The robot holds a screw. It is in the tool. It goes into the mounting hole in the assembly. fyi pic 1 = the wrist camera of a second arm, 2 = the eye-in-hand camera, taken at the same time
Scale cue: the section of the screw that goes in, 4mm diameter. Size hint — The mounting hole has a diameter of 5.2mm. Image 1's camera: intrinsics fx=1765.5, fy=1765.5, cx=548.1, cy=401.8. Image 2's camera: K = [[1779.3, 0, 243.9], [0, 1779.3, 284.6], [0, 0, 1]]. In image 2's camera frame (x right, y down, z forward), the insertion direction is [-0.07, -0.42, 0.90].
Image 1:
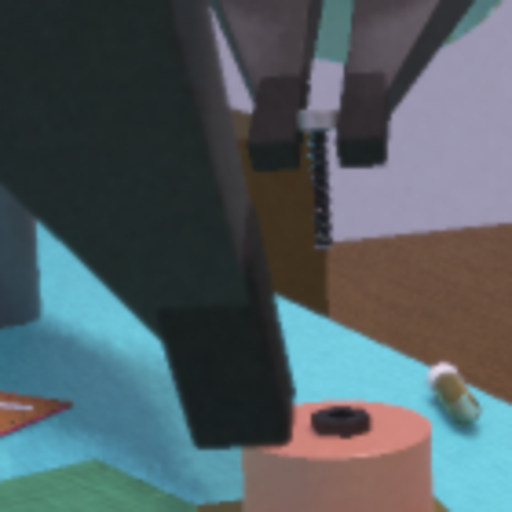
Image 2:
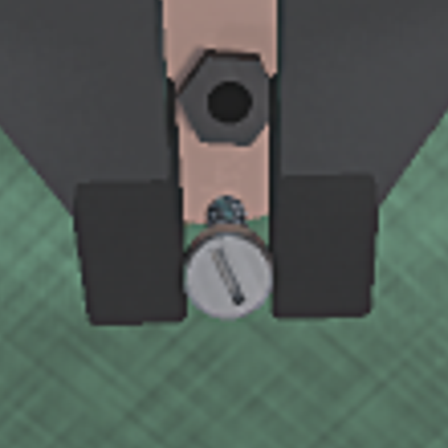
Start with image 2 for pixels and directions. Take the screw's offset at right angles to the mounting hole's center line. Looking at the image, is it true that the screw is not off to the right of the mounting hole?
Yes
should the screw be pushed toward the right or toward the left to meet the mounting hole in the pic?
toward the right
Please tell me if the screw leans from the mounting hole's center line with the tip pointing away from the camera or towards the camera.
away
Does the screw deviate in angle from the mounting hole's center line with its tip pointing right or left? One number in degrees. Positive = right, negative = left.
1
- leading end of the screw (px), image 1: (324, 248)
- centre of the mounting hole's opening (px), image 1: (341, 414)
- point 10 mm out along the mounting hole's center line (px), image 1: (340, 363)
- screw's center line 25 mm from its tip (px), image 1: (317, 111)
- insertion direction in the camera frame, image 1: [-0.01, 0.96, 0.28]
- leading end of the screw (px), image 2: (226, 214)
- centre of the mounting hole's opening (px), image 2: (229, 102)
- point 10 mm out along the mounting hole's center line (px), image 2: (235, 133)
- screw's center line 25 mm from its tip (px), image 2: (228, 276)
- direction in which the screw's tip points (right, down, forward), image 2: [-0.02, -0.24, 0.97]
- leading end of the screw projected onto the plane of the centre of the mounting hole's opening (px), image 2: (208, 106)
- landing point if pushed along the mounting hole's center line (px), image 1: (328, 414)
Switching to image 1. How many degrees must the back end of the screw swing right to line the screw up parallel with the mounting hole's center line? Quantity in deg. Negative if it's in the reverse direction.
1
